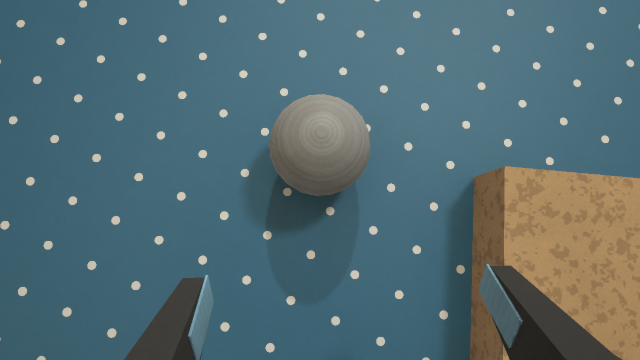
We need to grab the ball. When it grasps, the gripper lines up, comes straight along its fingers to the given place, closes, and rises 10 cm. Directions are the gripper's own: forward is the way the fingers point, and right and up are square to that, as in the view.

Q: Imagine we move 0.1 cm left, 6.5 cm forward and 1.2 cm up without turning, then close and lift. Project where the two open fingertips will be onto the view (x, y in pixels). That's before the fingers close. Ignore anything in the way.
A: (237, 136) and (415, 132)

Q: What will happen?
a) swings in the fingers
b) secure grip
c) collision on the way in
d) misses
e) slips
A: b
